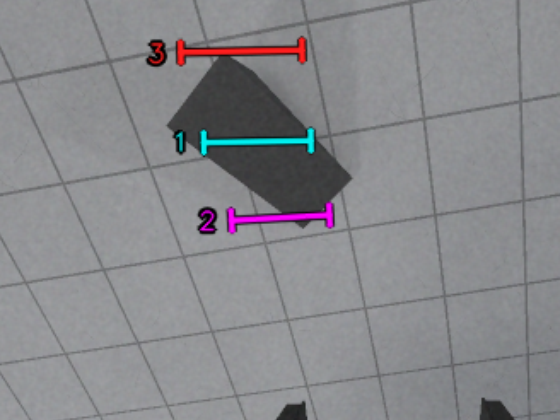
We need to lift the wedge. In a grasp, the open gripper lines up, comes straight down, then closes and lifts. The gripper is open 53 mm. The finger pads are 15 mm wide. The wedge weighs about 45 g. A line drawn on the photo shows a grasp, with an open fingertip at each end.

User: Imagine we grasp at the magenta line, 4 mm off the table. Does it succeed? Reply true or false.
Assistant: false
